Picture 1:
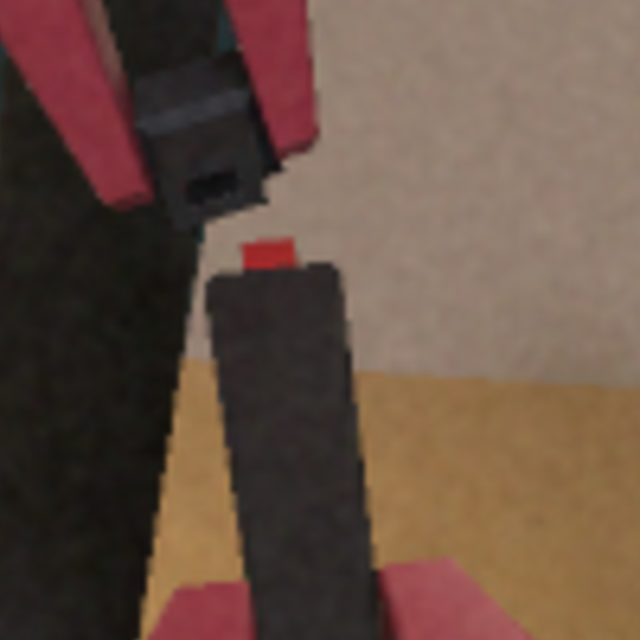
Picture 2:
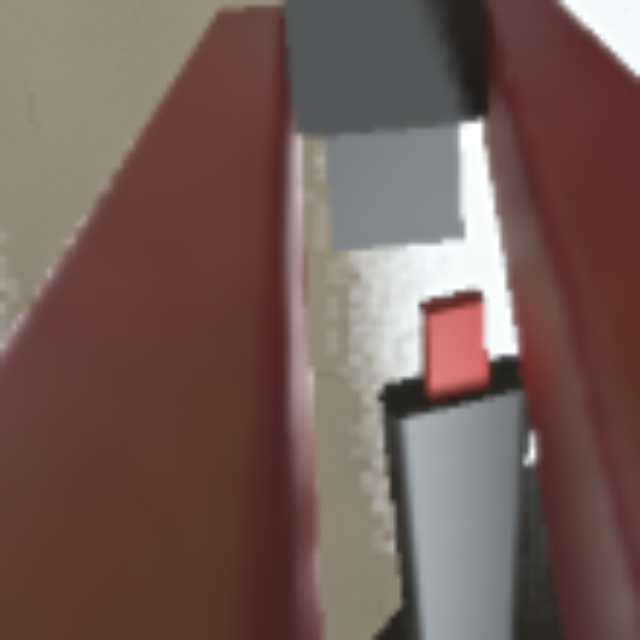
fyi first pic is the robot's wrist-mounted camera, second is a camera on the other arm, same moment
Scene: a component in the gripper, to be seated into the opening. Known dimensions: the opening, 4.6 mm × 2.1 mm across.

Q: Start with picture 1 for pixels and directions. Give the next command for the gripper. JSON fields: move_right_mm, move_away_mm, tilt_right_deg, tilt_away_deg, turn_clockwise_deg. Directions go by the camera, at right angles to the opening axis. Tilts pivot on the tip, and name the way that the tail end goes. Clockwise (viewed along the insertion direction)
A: {"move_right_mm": -3.8, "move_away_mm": -2.0, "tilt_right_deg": 0, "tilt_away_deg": -1, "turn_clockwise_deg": -12}
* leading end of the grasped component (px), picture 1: (268, 249)
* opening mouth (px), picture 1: (211, 188)
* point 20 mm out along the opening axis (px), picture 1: (219, 280)
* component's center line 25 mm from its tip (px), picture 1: (286, 389)
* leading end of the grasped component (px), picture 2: (453, 300)
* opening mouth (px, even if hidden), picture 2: (396, 217)
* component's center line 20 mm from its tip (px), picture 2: (459, 501)
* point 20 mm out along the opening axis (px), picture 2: (410, 442)
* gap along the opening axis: 9.9 mm
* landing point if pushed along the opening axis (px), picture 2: (447, 184)
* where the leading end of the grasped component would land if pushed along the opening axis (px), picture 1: (261, 205)

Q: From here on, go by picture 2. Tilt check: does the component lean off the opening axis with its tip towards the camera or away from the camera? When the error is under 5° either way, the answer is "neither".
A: neither

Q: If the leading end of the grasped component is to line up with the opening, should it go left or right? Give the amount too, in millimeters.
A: 3.2 mm left

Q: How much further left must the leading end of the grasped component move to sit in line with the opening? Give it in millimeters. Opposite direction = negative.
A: 3.2
